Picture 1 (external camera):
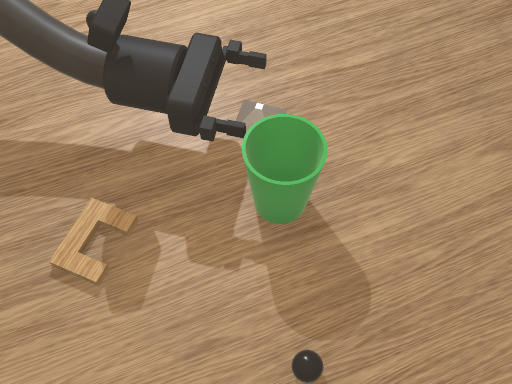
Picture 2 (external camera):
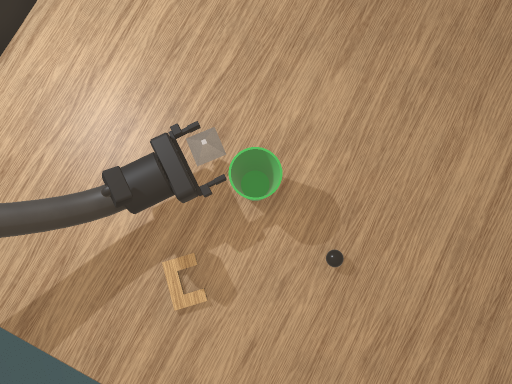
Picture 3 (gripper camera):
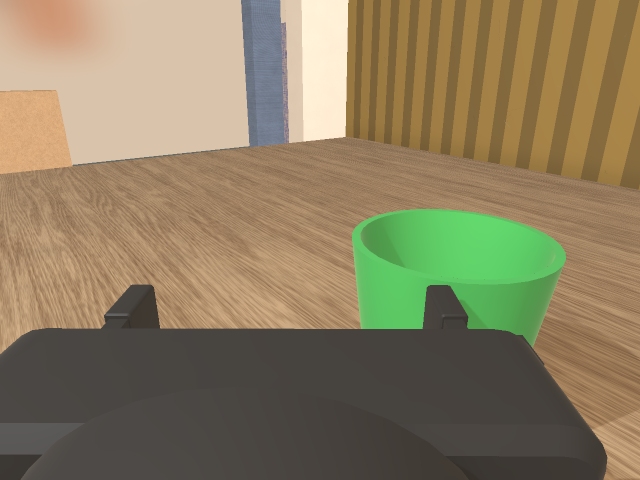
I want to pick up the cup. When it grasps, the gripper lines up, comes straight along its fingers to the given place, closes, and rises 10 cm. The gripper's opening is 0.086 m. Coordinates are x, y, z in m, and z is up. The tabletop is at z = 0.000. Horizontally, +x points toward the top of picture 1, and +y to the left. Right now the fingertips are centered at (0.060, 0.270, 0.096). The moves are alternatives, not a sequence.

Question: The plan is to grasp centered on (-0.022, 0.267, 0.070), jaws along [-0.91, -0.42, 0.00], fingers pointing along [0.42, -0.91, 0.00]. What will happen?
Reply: It slips out as the fingers close.

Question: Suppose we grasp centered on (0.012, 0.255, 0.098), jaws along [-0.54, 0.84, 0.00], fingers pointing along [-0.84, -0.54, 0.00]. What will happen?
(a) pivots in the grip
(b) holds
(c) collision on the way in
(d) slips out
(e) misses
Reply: d

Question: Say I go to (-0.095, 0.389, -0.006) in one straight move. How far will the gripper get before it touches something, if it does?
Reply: About 0.116 m

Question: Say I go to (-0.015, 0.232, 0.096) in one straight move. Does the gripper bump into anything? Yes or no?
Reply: Yes
